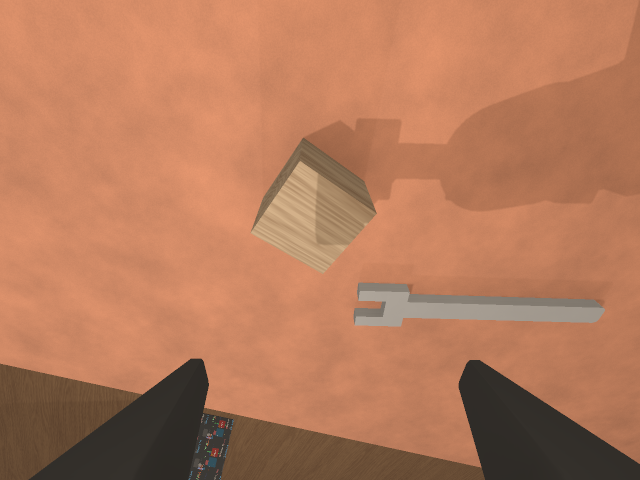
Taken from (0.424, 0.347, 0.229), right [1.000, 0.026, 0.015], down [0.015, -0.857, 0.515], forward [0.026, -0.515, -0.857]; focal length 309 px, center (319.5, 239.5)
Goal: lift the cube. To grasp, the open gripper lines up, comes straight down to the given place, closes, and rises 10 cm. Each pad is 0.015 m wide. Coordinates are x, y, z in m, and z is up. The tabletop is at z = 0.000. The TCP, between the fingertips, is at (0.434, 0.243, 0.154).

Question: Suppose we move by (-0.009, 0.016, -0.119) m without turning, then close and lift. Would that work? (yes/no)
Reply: yes
